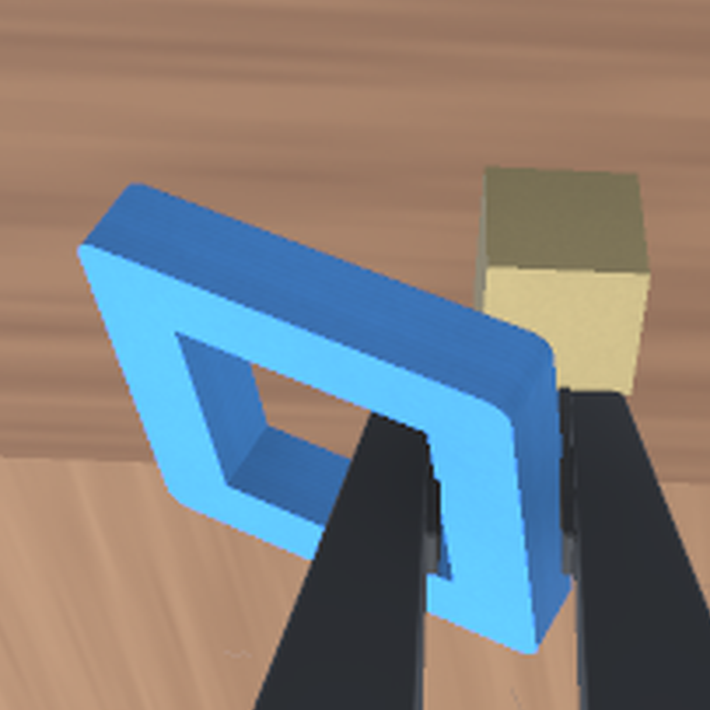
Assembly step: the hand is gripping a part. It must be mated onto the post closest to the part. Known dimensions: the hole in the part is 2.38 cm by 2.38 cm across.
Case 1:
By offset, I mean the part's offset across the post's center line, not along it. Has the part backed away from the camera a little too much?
No
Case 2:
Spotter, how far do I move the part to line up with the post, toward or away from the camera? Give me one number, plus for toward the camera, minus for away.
-11.3 mm
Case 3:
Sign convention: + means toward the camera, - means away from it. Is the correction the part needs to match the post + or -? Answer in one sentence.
The correction is -.
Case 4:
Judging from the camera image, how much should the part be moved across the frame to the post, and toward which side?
18.4 mm toward the right
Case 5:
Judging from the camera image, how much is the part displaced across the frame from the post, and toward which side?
18.4 mm toward the left
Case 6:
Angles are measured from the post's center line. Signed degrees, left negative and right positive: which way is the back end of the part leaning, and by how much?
-29°
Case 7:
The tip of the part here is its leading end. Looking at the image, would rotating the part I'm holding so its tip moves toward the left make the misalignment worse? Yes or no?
No
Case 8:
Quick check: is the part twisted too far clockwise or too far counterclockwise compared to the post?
counterclockwise
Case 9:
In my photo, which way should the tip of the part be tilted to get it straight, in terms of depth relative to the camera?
Away from the camera
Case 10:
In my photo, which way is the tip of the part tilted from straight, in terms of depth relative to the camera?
Toward the camera
